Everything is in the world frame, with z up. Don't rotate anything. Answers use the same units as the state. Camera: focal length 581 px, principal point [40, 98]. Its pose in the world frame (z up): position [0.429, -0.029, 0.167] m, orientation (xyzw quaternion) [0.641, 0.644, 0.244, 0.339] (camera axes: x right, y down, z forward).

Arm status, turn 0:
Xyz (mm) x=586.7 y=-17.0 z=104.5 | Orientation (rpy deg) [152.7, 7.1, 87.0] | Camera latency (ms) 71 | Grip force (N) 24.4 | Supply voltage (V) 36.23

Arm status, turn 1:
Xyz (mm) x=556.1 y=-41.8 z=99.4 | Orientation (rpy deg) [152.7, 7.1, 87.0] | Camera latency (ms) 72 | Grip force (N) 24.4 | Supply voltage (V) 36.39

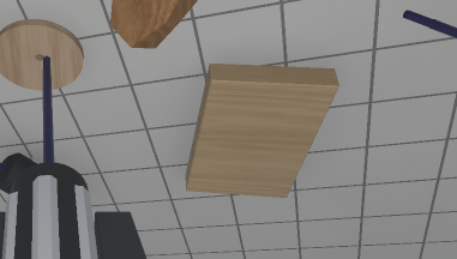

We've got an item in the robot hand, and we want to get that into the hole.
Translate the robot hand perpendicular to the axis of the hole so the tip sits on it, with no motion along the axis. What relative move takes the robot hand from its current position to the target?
x=3.1 y=-3.3 z=0.0

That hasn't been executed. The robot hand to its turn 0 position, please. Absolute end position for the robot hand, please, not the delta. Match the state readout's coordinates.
x=586.7 y=-17.0 z=104.5
